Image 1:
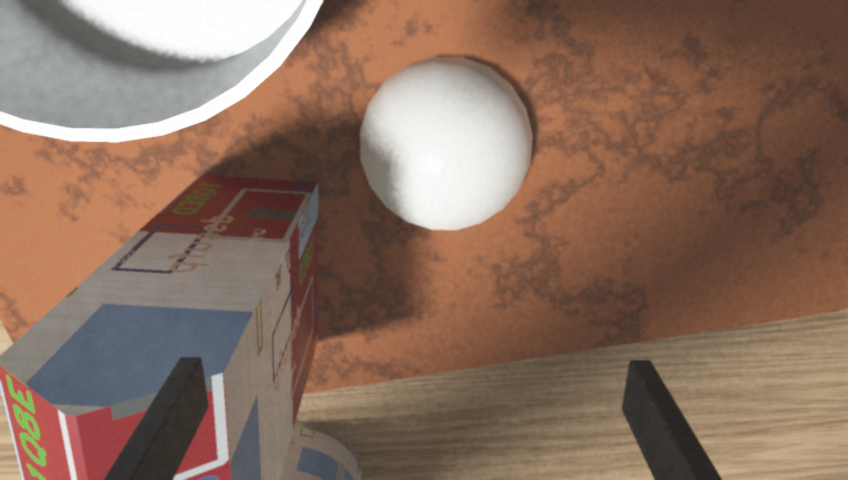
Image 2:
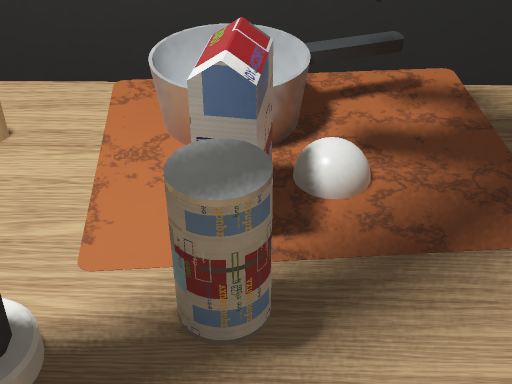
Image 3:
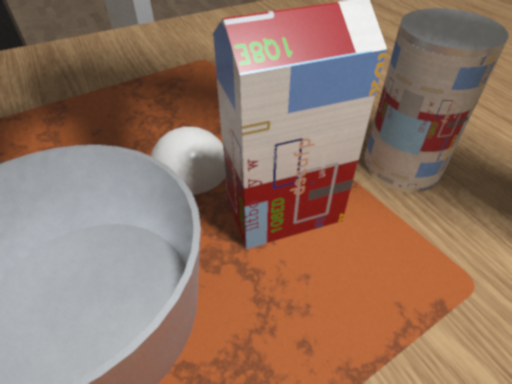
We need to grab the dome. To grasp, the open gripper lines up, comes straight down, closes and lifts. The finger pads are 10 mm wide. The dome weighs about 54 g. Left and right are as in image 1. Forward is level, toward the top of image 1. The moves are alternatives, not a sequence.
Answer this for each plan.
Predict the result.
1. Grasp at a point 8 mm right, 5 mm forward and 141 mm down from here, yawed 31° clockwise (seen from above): It slips out of the fingers as they lift.
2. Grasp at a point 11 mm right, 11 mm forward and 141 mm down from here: It slips out of the fingers as they lift.
